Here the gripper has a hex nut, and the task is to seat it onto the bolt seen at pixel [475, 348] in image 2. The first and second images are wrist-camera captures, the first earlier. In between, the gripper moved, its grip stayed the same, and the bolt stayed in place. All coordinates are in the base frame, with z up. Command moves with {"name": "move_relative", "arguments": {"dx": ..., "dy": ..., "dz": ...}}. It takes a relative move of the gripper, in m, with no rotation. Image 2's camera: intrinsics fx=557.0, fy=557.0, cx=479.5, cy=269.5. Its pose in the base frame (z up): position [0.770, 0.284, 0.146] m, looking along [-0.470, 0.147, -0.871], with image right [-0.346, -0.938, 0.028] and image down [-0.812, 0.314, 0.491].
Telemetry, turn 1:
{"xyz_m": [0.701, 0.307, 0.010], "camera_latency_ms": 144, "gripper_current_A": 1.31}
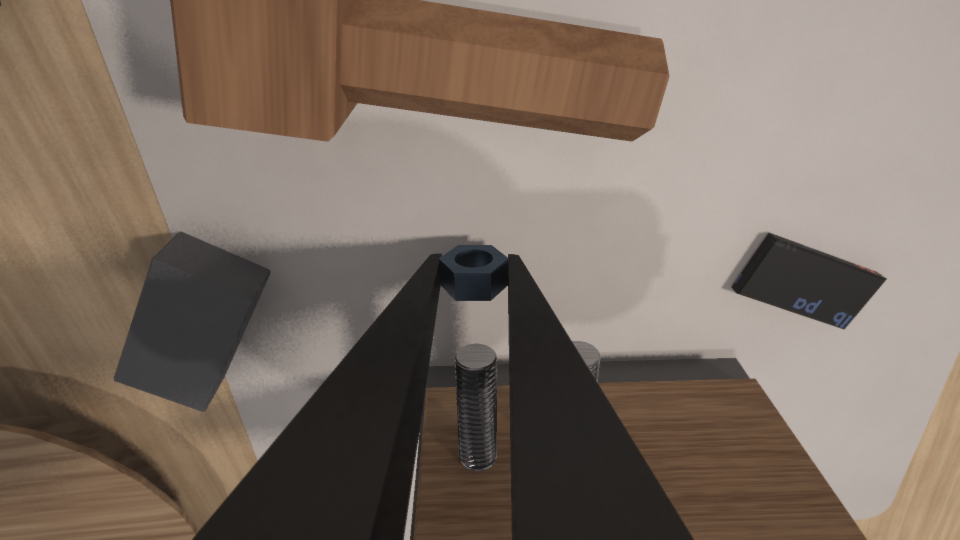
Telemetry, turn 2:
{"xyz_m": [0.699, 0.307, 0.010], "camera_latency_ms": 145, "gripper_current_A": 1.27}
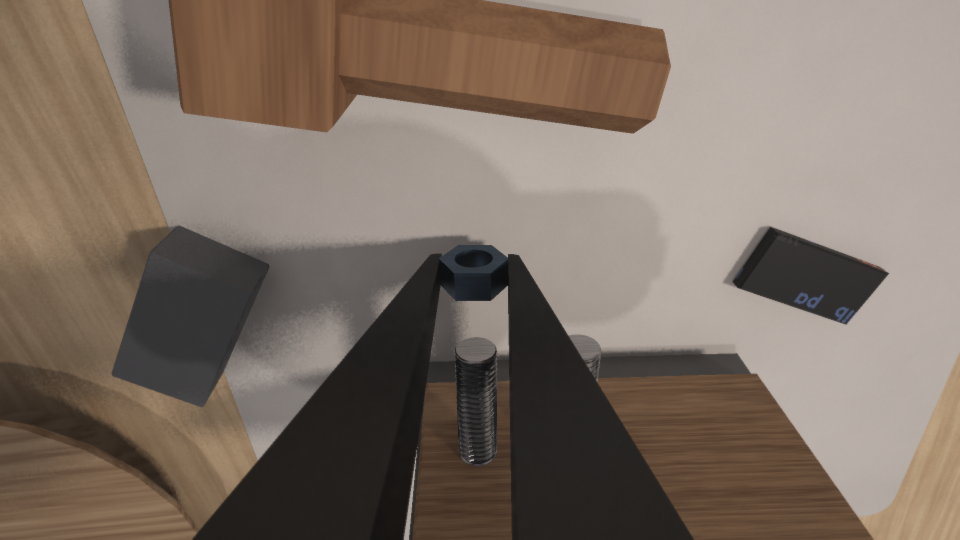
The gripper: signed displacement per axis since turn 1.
[-0.002, 0.000, 0.000]
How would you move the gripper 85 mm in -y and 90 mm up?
{"name": "move_relative", "arguments": {"dx": 0.000, "dy": -0.085, "dz": 0.090}}
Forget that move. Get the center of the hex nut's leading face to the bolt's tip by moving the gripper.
{"name": "move_relative", "arguments": {"dx": 0.000, "dy": 0.000, "dz": 0.027}}
